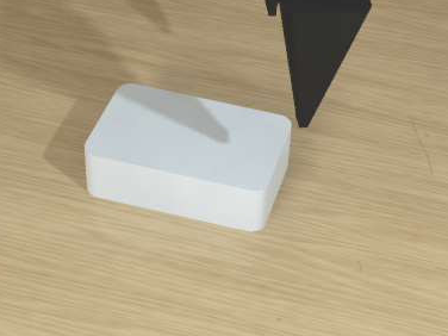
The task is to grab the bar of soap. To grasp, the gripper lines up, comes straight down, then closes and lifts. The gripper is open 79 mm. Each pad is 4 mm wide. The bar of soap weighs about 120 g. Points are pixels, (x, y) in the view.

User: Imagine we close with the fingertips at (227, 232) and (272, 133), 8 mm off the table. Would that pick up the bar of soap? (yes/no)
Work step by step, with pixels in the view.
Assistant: Way in: clear.
The fingers overlap it by 19 mm from their tips.
Width at the pads: 59 mm
Once gripped, the pads press on it head-on.
Weight: about 120 g
Center of mass: (189, 155), 33 mm horizontally from the middle of where it's gripped
The pads can hold that.
Answer: yes
